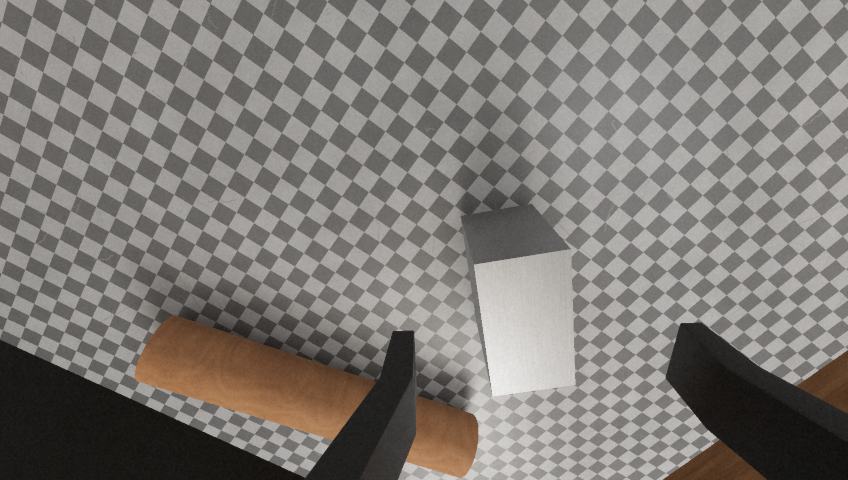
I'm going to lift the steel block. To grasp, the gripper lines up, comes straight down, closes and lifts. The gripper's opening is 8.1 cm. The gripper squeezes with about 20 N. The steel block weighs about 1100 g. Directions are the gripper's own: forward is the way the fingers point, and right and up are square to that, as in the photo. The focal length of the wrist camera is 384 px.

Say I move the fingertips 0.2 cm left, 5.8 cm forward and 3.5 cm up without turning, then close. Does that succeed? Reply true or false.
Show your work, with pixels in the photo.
Open fingertips: (409, 198) and (603, 192)
Their height above the table: 3.2 cm
Way in: clear.
Between the pads: nothing. They close 0.3 cm to the side of it.
Answer: false

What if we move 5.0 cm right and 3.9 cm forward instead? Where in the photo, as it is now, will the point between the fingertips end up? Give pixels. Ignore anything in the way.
(637, 287)

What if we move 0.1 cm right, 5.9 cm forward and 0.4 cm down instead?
(507, 275)

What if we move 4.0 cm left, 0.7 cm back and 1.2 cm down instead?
(418, 403)

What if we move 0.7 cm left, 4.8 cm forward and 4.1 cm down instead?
(492, 356)
